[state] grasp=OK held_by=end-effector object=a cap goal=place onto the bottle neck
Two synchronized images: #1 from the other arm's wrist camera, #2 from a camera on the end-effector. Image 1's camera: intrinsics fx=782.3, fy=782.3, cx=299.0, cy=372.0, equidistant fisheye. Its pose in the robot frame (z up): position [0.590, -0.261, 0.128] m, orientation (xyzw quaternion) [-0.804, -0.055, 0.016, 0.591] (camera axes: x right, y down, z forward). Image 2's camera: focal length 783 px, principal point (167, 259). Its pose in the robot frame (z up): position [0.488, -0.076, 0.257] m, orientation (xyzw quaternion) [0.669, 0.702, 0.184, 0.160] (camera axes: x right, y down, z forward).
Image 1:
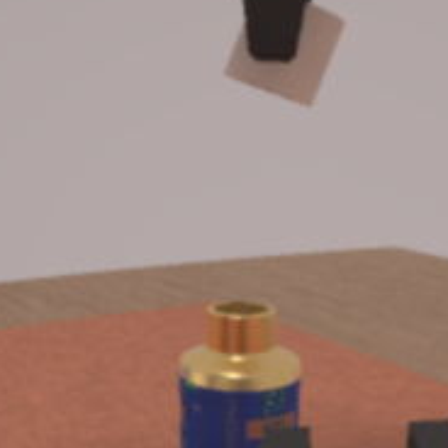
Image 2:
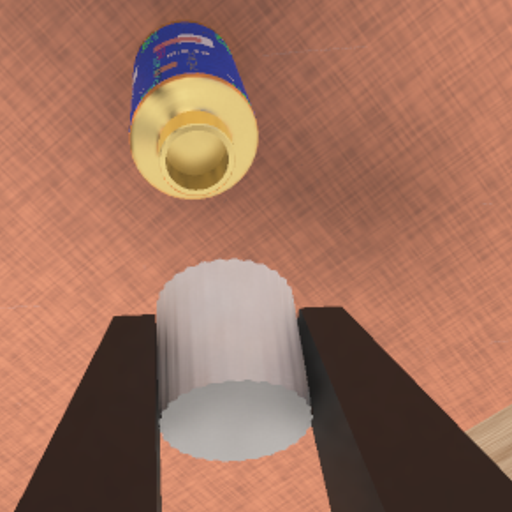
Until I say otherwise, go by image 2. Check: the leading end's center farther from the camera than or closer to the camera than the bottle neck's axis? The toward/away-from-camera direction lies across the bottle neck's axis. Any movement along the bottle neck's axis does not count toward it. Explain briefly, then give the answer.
Image 2: leading end at (224, 305), bottle neck at (197, 160)
Image 1: leading end at (267, 90), bottle neck at (241, 308)
Let g be the gap along the axis, d the offset away from image 2's camera, and s the offset to the right in image 2
s ≈ 1.0 mm
In image 2 it looks 25.6 mm out along the axis: 0.36 g + 0.93 d - 0.01 s = 25.6
In image 1 it looks 56.2 mm out along the axis: 0.97 g + 0.01 d + 0.22 s = 56.2
Solving: g = 57.7 mm, d = 5.2 mm
So: farther

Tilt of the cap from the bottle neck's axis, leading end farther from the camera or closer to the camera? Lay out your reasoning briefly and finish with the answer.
If it were straight, the cap would be seen about 32° from end-on
It's seen about 51° from end-on
Its back end leans 51 - 32 = 19° farther from the camera, so its leading end points closer to the camera
So: closer

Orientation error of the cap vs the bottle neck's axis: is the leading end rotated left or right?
right
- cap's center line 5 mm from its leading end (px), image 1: (274, 72)
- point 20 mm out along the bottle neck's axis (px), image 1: (243, 233)
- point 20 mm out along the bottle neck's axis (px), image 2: (202, 194)
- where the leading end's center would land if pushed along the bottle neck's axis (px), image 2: (204, 180)
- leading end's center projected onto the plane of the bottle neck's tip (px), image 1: (260, 307)
